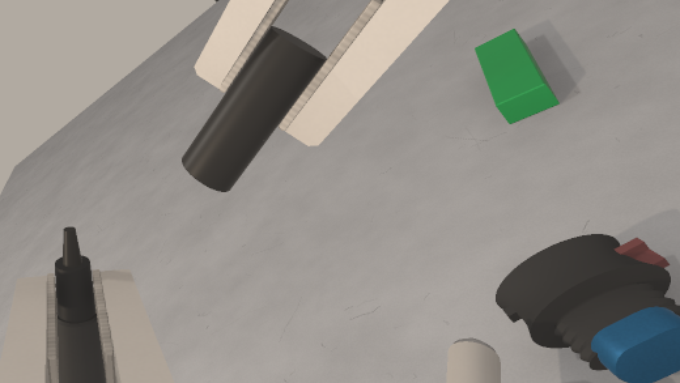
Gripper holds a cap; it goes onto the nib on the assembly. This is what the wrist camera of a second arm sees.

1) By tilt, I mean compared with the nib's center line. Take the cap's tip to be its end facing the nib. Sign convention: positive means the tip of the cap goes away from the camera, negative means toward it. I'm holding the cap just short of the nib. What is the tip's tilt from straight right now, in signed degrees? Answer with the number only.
11
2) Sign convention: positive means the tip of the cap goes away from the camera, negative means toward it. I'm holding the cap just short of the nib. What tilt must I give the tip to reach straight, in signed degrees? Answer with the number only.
-11
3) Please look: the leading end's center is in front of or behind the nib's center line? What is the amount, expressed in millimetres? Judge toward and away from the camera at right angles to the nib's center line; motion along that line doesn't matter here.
behind, 6.0 mm
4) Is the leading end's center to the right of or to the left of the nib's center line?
right
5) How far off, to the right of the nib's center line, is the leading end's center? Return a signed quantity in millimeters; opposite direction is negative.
31.6
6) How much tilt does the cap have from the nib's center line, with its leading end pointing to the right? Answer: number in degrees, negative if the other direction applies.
-32
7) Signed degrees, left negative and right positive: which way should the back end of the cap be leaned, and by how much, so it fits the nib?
-32°
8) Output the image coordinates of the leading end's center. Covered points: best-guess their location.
(205, 174)
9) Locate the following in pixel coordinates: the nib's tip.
(69, 229)
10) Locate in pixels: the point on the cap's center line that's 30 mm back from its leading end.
(283, 64)
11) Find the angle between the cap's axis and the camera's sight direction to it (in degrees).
69 deg
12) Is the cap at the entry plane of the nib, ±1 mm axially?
no
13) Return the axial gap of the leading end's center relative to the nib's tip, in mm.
9.8 mm
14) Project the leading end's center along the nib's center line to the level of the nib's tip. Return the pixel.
(206, 214)
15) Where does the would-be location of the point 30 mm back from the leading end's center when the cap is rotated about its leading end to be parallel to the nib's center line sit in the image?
(201, 43)
